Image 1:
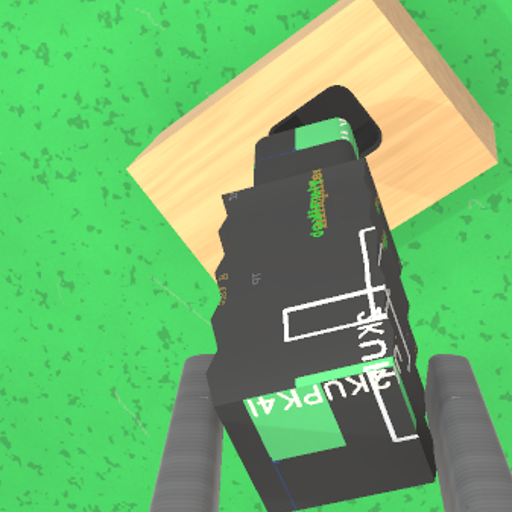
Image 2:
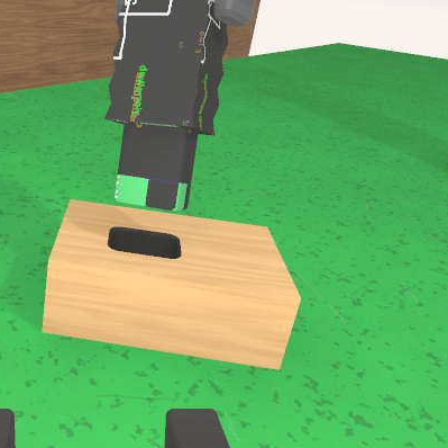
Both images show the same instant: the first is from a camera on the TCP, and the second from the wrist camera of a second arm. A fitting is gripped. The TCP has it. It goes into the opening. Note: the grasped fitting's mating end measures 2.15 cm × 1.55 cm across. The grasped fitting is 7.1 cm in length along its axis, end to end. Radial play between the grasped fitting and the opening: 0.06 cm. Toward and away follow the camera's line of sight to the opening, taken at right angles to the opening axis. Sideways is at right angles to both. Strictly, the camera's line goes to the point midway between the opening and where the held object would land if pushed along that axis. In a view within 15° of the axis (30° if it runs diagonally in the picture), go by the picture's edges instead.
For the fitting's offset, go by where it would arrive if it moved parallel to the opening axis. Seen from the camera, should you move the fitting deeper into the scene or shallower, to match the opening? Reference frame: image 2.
Deeper
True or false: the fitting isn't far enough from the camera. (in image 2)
True
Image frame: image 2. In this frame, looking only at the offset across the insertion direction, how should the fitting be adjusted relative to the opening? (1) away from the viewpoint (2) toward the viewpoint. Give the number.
1
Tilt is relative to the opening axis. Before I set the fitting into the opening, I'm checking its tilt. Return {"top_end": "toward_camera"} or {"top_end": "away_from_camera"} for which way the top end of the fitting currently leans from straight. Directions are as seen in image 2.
{"top_end": "away_from_camera"}
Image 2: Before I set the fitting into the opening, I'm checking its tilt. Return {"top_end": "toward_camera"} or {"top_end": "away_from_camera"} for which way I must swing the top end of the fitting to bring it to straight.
{"top_end": "toward_camera"}
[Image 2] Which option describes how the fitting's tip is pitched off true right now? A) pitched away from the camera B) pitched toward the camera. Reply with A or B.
B
